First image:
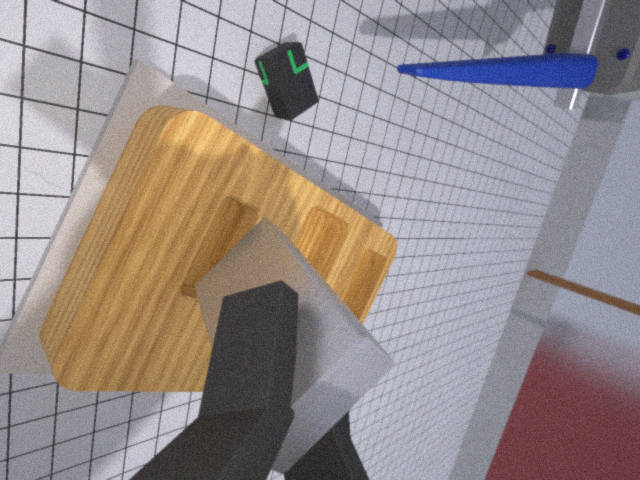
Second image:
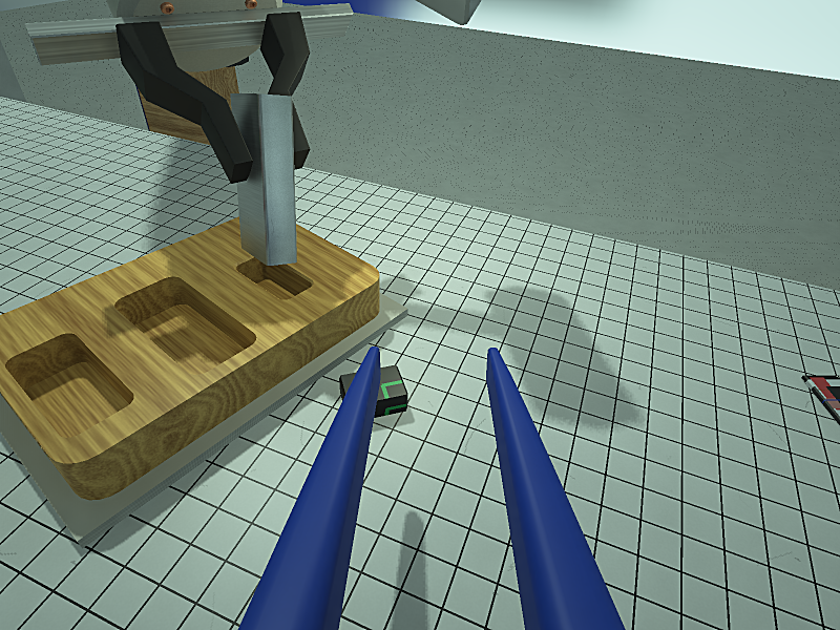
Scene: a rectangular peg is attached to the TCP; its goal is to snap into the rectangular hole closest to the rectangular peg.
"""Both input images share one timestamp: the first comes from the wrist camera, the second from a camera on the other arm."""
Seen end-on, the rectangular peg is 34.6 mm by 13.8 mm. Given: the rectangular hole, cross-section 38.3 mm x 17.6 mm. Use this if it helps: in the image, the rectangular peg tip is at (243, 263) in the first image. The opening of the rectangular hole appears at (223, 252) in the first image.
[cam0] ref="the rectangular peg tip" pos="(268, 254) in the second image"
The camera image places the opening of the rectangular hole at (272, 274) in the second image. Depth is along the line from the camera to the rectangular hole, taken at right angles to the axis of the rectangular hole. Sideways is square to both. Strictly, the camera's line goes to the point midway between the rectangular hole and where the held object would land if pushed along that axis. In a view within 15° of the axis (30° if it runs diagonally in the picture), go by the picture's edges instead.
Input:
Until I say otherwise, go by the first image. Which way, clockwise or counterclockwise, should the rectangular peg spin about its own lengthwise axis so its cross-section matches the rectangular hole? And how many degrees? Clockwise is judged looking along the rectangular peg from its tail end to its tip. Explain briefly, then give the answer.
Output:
Across its tip, its midline runs from (207, 298) to (278, 227)
Matched to the rectangular hole, that would run from (218, 303) to (268, 221)
So it's rolled about 15° clockwise
=> 15° counterclockwise
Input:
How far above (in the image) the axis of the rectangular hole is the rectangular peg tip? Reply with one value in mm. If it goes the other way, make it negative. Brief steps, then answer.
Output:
Tip at (243, 263), rectangular hole at (223, 252)
Gap along the axis ≈ 11.7 mm
Pushed straight in, it lands at (225, 251)
Its miss has a component of 1.8 px up in the image
Scale that way ≈ 2.76 px/mm
Offset = 1.8 / 2.76 = 0.7 mm
=> +0.7
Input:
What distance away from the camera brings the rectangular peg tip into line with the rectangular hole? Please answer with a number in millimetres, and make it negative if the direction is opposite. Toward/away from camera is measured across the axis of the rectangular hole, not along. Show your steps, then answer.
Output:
The first image: tip at (243, 263), rectangular hole at (223, 252)
The second image: tip at (268, 254), rectangular hole at (272, 274)
Let g be the gap along the axis, d the offset away from the first image's camera, and s the offset downward in the first image
s ≈ -0.6 mm
In the first image it looks 7.6 mm out along the axis: 0.6 g + 0.8 d = 7.6
In the second image it looks 9.1 mm out along the axis: 0.82 g - 0.21 d + 0.53 s = 9.1
Solving: g = 11.7 mm, d = 0.7 mm
=> -0.7
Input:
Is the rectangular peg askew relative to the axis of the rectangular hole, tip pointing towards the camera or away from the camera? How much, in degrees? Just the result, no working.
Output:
12° away
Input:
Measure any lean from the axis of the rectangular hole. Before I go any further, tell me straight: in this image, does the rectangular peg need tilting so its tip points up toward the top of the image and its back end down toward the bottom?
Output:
No
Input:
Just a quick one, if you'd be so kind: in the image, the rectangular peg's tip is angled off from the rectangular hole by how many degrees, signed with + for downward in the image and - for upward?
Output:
-14°
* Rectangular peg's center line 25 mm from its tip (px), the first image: (263, 301)
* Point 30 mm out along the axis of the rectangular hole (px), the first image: (272, 284)
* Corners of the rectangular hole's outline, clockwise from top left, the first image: (226, 195), (262, 213), (220, 304), (180, 295)
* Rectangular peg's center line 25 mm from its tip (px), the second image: (265, 199)
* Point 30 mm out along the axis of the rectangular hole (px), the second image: (263, 218)
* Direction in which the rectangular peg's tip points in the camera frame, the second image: [-0.06, 0.93, 0.36]
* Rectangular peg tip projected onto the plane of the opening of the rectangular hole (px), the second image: (271, 275)
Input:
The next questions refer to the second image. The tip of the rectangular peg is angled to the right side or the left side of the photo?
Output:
It is angled to the left side.
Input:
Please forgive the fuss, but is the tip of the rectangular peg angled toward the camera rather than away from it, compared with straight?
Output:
Yes
